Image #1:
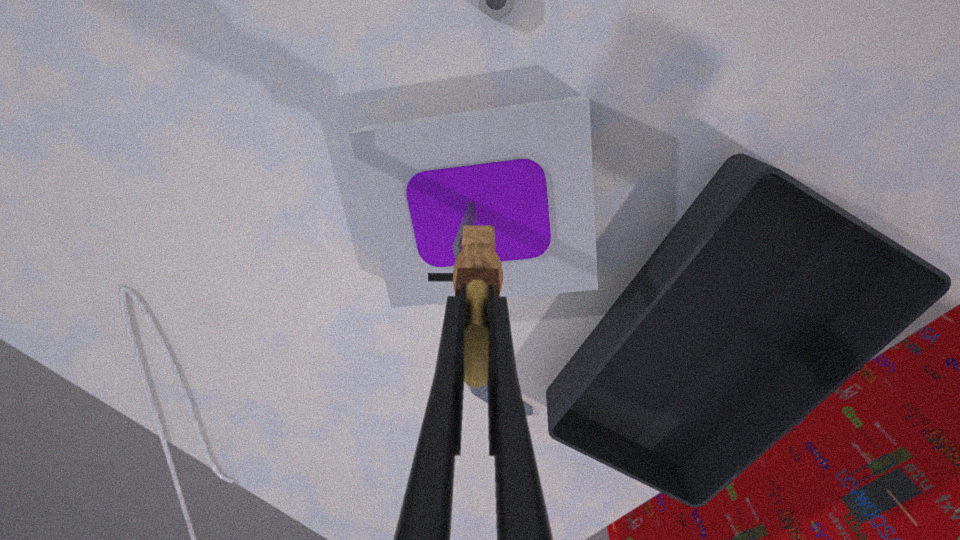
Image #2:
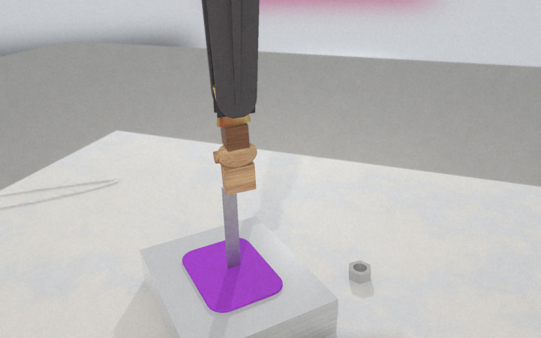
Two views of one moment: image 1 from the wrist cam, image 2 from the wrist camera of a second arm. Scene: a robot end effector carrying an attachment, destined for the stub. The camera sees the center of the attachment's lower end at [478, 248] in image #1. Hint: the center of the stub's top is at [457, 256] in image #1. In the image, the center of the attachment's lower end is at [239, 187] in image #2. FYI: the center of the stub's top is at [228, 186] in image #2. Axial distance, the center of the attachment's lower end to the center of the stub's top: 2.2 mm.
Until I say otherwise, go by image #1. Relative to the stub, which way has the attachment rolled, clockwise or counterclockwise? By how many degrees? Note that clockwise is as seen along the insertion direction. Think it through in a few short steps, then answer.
Across its leading end, its midline runs from [463, 247] to [493, 248]
Matched to the stub, that would run from [463, 250] to [493, 246]
So it's rolled about 9° clockwise
So: clockwise, 9°
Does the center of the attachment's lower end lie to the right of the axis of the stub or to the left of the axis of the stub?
right
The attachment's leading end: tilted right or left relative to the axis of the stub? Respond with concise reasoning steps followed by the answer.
Leading end at [478, 248]
50 mm back along its center line: [476, 320]
If it were straight, that would be at [463, 312]
The difference has a component of 15.6 px right
At about 3.51 px/mm, that's 15.6 / 3.51 = 4.4 mm
Its back end leans asin(4.4 / 50) = 5° that way, so its leading end points left
So: left
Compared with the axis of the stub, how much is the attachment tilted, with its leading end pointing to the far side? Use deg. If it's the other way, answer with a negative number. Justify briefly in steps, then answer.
If it were straight, the attachment would be seen about 22° from end-on
It's seen about 24° from end-on
Its back end leans 24 - 22 = 2° to the far side, so its leading end points to the near side
So: -2
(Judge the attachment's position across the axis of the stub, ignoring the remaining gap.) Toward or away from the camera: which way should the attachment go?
Away from the camera
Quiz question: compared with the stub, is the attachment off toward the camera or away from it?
Toward it
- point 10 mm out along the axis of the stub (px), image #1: [453, 266]
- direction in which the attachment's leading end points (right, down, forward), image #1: [0.01, -0.46, 0.89]
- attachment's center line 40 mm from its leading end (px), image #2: [234, 129]
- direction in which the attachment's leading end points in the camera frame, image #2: [0.04, 0.86, 0.51]
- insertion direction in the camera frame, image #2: [0.02, 0.90, 0.43]
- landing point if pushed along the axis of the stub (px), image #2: [239, 190]
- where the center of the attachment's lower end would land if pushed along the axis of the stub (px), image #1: [479, 246]
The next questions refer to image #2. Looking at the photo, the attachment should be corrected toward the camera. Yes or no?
No
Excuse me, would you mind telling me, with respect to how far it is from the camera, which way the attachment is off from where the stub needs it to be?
Too near the camera
